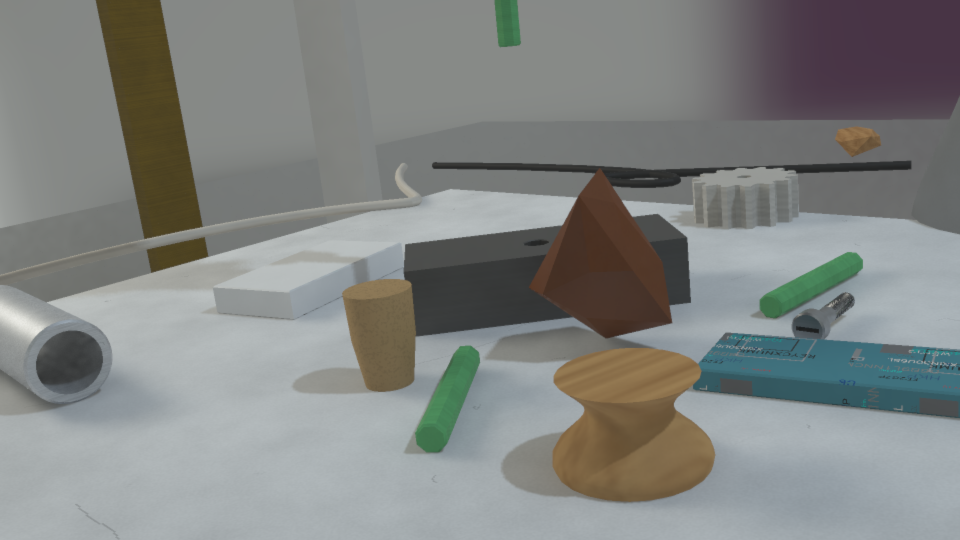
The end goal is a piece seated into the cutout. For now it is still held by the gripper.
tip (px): (509, 46)
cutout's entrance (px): (536, 242)
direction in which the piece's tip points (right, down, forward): [0.10, 0.96, 0.25]
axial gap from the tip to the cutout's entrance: 77 mm
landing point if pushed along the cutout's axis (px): (528, 235)
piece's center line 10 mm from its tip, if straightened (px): (507, 20)
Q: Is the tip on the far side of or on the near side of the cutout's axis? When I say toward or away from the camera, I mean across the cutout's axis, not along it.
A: far side
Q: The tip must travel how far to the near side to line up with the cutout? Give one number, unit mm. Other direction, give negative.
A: +14
